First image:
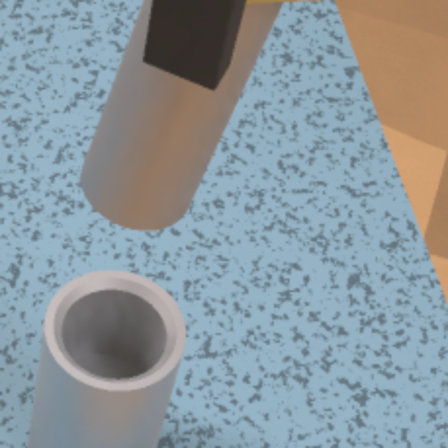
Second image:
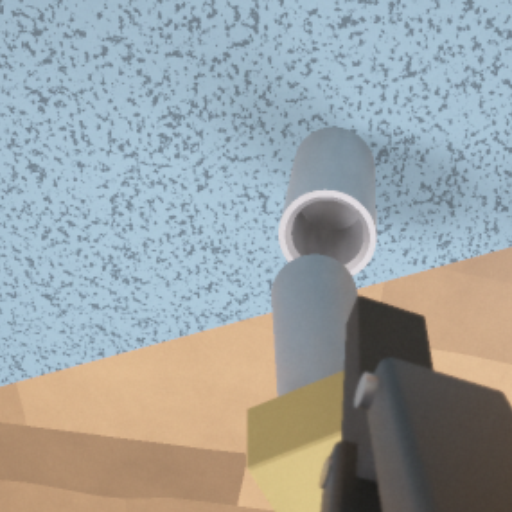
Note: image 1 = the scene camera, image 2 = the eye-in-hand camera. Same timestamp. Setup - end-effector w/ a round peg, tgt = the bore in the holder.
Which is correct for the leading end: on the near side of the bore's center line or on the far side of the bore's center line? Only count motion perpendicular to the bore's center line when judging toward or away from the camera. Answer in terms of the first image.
Far side
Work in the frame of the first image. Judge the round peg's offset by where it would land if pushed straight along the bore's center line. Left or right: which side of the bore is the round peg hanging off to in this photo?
left
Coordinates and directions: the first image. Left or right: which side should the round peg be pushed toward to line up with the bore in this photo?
right
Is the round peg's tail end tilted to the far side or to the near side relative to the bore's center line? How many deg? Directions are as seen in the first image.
5° to the far side
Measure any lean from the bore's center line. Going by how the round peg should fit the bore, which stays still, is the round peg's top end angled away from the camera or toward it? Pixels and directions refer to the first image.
The top end is angled 5 degrees away from the camera.
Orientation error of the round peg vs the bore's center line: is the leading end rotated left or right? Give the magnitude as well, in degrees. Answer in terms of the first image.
7° left
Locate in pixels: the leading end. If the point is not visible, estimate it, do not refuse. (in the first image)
(133, 191)
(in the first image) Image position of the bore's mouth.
(115, 329)
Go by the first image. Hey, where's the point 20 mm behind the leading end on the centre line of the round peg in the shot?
(159, 129)
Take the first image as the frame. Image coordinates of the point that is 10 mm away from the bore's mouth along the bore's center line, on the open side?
(119, 306)
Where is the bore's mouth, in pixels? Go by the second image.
(327, 237)
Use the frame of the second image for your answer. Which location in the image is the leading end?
(313, 292)
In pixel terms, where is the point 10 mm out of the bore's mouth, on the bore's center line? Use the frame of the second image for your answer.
(326, 251)
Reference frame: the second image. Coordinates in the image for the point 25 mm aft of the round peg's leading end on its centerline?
(321, 333)
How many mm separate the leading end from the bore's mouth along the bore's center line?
46.5 mm
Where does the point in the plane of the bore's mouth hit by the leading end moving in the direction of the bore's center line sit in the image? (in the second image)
(322, 222)
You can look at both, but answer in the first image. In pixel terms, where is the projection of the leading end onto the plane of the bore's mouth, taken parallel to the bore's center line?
(110, 308)
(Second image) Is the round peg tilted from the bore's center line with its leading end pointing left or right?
Left
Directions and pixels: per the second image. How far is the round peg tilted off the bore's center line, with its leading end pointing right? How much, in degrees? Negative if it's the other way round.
-7
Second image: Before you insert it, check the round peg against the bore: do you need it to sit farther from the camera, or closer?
Farther
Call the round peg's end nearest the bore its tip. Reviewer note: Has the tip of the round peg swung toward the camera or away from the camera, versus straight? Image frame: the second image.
The tip has swung 6° away from the camera.
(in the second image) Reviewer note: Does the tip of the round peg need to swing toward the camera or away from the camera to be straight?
The tip needs to swing 6° toward the camera.
